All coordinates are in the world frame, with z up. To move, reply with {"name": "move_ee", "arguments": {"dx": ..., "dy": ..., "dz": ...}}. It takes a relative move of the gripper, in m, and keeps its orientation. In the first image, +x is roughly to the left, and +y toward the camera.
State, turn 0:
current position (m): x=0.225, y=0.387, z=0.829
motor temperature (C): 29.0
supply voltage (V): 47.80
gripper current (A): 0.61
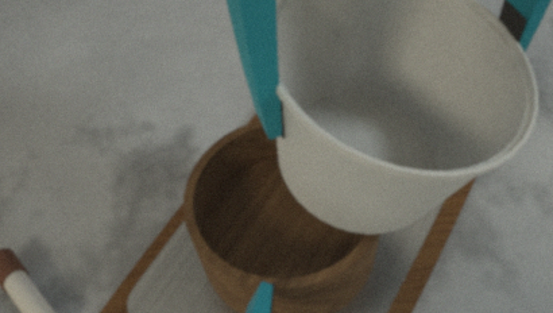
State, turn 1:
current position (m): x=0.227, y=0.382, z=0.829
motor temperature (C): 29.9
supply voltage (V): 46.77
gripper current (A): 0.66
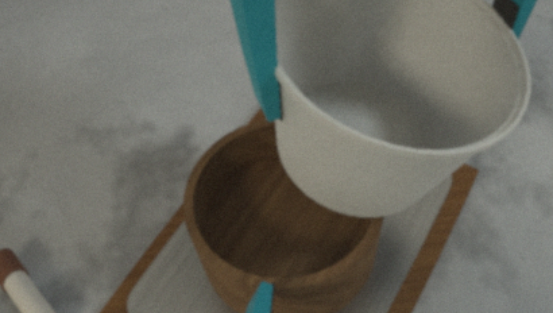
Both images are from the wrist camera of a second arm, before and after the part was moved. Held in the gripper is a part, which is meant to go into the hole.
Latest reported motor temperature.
29.9 C
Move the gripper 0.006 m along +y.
{"name": "move_ee", "arguments": {"dx": 0.000, "dy": 0.006, "dz": 0.000}}
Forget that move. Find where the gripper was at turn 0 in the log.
x=0.225, y=0.387, z=0.829
